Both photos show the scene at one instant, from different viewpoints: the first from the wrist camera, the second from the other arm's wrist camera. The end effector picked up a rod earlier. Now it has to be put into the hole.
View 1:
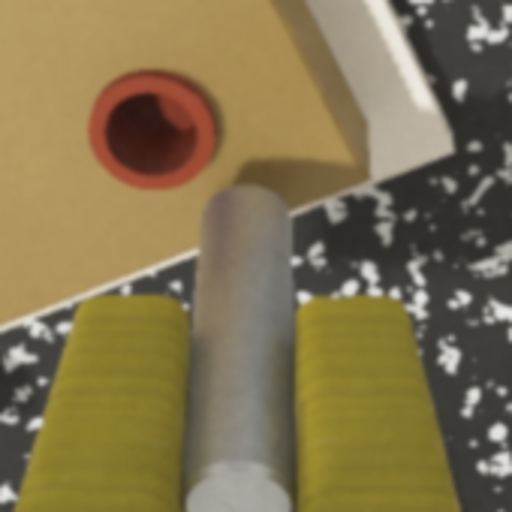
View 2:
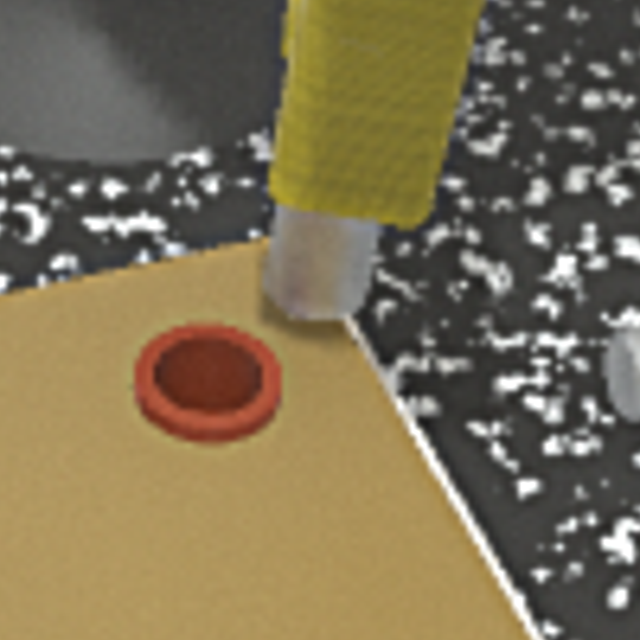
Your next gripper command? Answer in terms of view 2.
Tilt the rod's back end 4 degrees left and 2 degrees towards the camera, pivoting on its tip. Move the rod 8.0 mm left and 9.4 mm towards the camera. Then slide it straight in.
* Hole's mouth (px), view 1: (151, 135)
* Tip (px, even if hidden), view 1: (246, 219)
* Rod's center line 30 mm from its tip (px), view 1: (240, 437)
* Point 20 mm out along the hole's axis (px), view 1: (120, 246)
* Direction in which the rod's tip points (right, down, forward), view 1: [0.00, -0.57, 0.82]
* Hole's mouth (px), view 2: (208, 374)
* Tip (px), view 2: (313, 290)
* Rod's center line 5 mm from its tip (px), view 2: (322, 246)
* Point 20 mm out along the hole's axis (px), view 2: (224, 192)
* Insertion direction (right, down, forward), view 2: [-0.01, 0.73, 0.69]
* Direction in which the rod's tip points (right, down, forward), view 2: [-0.08, 0.75, 0.66]
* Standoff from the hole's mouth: 2.1 mm
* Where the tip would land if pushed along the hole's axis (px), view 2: (310, 308)
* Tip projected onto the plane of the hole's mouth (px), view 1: (247, 208)

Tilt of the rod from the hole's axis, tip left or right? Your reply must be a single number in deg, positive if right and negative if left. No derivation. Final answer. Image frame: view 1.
-3
